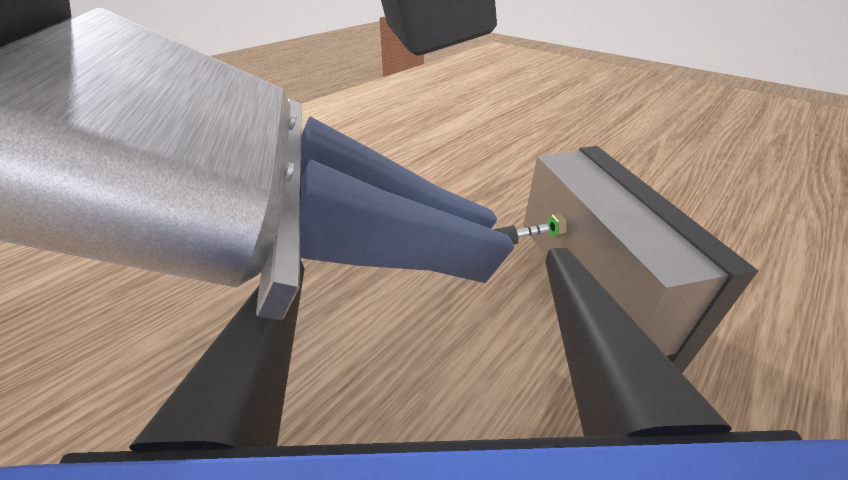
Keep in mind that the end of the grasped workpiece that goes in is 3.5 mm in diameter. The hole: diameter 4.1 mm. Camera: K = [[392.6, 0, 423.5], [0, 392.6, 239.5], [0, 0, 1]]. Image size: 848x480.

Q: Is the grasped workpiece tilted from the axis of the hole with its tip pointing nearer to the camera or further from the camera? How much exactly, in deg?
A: 9° nearer
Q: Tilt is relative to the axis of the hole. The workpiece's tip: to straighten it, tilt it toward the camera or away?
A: Away, by 9°.
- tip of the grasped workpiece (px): (548,227)
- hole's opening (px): (552,226)
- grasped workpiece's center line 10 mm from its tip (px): (524,232)
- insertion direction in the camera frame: [0.97, -0.15, 0.18]
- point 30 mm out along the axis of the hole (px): (483,237)
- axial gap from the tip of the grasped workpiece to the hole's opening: 2.0 mm
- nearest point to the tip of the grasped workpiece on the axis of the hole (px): (548,227)
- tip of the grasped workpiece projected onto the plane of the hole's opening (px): (552,226)
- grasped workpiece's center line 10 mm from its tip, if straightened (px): (525,230)
